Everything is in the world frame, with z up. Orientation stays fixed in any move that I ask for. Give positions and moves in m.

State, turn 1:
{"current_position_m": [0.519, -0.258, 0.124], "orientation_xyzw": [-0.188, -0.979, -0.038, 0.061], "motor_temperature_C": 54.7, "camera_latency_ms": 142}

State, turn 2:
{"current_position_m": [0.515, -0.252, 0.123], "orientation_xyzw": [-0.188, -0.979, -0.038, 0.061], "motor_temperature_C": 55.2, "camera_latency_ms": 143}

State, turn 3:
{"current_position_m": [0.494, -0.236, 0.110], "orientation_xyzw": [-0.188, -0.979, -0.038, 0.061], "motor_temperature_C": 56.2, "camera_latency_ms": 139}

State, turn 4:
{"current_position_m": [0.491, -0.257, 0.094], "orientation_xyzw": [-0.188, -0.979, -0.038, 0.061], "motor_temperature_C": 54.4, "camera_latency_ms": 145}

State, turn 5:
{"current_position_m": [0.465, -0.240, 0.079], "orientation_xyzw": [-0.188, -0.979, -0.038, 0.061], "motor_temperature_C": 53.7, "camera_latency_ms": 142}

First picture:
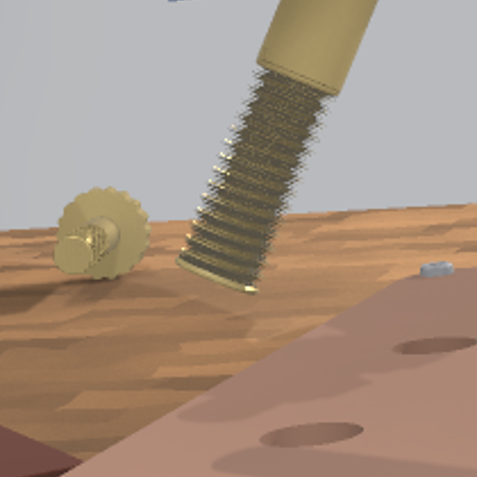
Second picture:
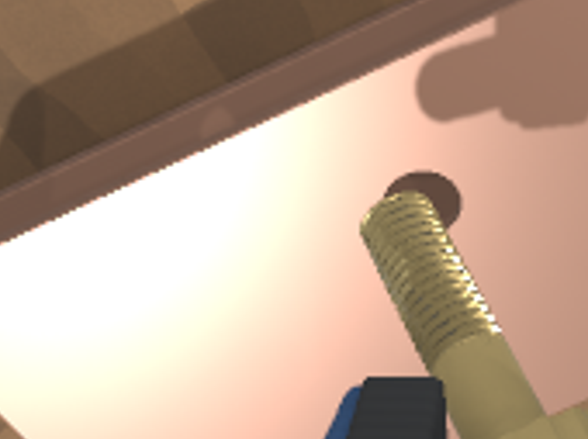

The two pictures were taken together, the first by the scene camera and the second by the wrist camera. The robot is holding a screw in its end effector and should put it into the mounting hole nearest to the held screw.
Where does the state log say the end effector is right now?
[0.465, -0.240, 0.079]
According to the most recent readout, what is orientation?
[-0.188, -0.979, -0.038, 0.061]
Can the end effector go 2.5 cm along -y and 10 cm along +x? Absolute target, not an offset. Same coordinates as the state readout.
[0.565, -0.265, 0.079]
